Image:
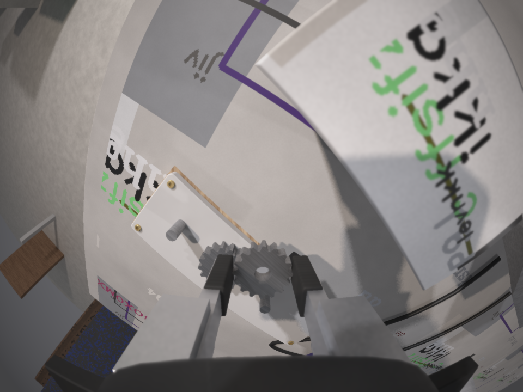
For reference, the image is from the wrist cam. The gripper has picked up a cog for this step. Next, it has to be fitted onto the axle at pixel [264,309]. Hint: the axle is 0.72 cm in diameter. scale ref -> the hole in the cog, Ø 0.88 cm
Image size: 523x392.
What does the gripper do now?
Swing the cog's rear end 6.5 degrees away from the camera, pivoting on its leading end. Move the cog 1.6 mm right and 37.2 mm away from the camera. Then push it straight on.
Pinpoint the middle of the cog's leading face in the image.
[262, 266]
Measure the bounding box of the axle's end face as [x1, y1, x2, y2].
[259, 306, 270, 313]
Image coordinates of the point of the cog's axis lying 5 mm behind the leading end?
[262, 270]
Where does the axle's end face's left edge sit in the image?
[259, 309]
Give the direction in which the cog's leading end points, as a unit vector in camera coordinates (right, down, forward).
[0.00, -0.15, 0.99]
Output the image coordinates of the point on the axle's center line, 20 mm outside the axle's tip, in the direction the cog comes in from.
[264, 332]
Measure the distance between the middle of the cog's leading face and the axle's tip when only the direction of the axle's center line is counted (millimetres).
3.0 mm
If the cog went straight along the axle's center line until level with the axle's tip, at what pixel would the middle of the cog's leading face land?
[262, 263]
